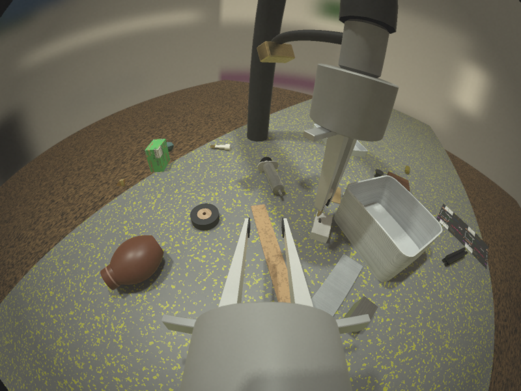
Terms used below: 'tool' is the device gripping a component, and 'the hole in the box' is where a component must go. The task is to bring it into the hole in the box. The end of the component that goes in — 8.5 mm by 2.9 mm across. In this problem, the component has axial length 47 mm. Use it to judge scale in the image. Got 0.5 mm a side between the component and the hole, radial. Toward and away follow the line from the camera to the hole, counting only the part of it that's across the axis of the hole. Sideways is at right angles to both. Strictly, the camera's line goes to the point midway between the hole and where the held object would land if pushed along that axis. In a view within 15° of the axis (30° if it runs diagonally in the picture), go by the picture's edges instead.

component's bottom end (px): (319, 215)
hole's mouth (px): (320, 220)
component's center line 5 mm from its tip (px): (319, 212)
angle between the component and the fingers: 1°
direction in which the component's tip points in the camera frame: [-0.08, 0.73, 0.68]
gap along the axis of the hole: 8.0 mm
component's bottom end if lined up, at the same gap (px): (321, 216)
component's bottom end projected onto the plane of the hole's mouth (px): (317, 218)
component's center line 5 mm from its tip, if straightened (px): (319, 212)

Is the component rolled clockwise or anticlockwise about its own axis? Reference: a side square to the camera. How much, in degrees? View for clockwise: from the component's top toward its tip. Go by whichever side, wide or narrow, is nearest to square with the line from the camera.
Can't tell exactly from this view: somewhere between 60° clockwise and 4° clockwise. I'd look again from closer, or from another side.

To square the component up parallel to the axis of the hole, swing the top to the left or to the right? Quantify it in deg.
Hard to tell from this view: somewhere between 13° left and 31° right. A closer look or another angle would help.

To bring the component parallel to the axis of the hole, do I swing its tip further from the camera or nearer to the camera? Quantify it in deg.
Can't tell exactly from this view: probably between 19° nearer and 37° further. I'd look again from closer, or from another side.

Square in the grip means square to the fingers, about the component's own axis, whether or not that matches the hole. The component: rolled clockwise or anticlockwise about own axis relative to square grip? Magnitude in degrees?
Unclear from this view: probably between 11° clockwise and 46° anticlockwise. I'd look again from closer, or from another side.

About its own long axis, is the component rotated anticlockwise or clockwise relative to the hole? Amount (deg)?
Can't tell exactly from this view: somewhere between 64° clockwise and 8° clockwise. A closer look or another angle would help.
